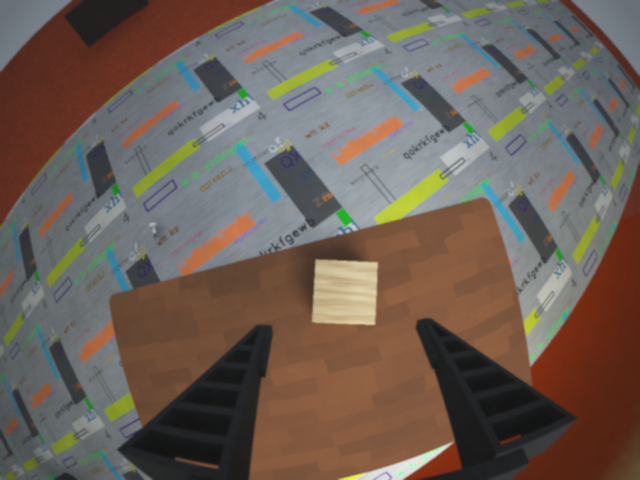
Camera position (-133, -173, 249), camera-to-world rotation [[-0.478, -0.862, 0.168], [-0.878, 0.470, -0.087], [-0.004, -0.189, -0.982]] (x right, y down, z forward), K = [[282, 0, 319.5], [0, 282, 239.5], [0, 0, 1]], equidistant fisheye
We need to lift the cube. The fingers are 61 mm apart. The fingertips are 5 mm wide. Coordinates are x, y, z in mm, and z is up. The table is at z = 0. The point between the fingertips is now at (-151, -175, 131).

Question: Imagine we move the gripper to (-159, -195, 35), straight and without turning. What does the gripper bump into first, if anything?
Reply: The cube

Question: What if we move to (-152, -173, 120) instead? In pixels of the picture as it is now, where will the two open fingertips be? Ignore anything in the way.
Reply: (272, 330) and (404, 326)

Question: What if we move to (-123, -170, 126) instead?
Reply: (236, 276) and (372, 273)
